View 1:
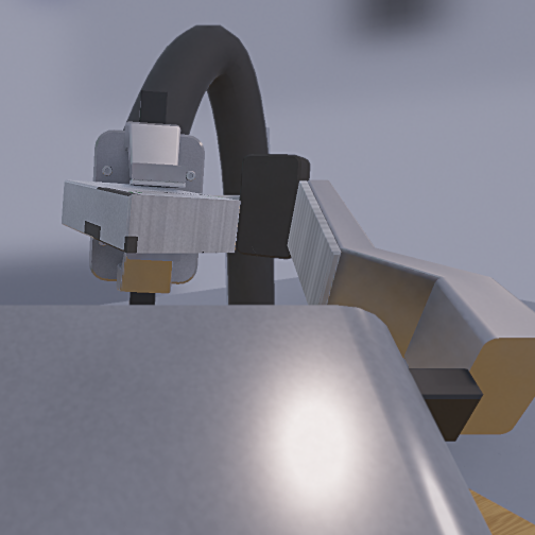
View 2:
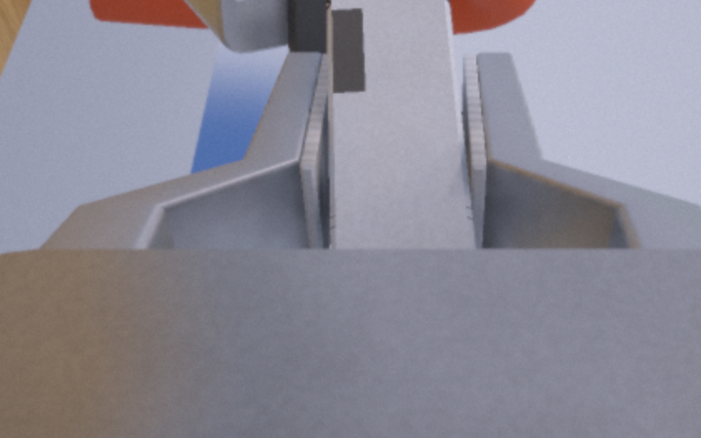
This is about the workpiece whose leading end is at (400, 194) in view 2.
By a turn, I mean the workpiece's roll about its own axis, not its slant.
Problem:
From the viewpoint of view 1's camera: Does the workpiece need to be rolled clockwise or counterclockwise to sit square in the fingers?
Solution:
counterclockwise
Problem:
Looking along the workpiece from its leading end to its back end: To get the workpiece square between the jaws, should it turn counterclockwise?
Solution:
yes
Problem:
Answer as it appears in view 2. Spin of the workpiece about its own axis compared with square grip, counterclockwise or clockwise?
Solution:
counterclockwise
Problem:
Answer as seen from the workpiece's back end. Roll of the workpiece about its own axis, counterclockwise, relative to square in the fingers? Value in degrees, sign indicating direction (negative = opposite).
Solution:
+4
